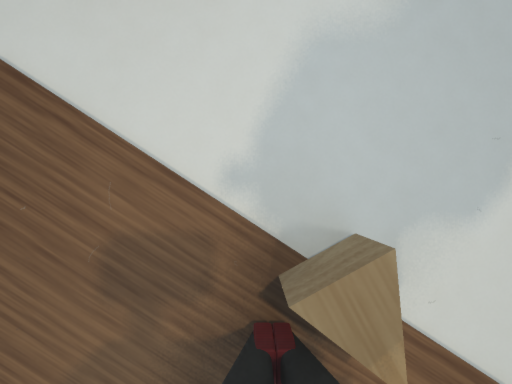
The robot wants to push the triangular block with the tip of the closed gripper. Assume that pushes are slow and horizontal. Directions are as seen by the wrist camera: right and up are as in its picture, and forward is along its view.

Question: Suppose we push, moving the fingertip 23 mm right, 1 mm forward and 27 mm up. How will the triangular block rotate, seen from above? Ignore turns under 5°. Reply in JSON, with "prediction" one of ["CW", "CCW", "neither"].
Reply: {"prediction": "CW"}

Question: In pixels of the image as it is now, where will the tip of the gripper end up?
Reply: (321, 278)

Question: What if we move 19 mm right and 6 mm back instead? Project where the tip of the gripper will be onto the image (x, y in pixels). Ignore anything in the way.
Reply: (316, 345)

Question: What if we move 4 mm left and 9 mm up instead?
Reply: (261, 318)

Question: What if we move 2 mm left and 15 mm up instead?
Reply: (267, 304)

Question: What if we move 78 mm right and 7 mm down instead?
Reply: (440, 354)
